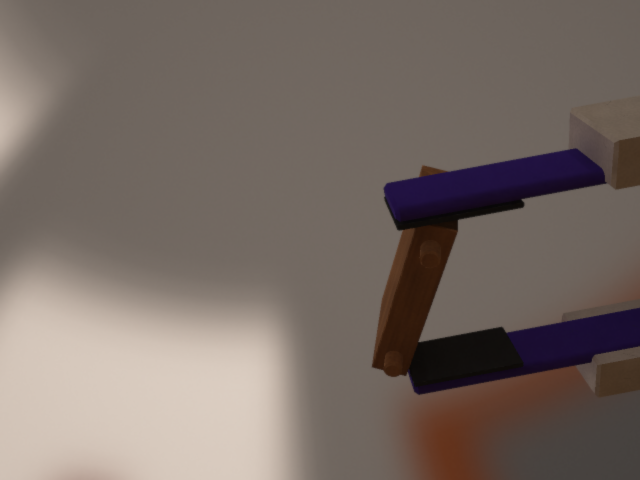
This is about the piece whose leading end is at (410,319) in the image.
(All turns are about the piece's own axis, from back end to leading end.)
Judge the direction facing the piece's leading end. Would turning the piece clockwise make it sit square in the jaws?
no
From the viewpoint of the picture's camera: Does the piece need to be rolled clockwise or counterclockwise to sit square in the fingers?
counterclockwise
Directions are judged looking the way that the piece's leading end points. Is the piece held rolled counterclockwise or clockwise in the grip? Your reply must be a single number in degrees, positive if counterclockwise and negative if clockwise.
20
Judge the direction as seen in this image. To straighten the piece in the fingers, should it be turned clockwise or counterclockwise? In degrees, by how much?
counterclockwise, 20°
